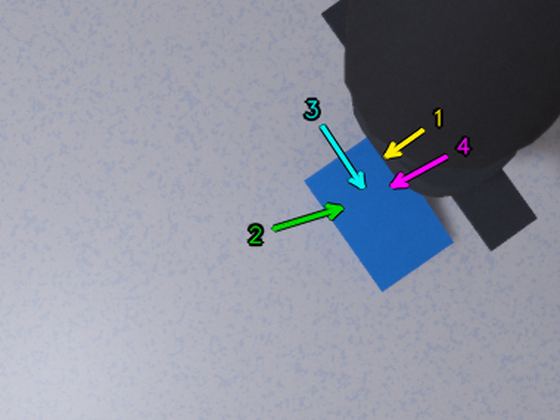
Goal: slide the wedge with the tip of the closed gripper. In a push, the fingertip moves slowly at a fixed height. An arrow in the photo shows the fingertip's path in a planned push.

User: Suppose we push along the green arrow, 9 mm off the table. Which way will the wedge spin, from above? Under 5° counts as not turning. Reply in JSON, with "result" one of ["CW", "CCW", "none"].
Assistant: {"result": "none"}
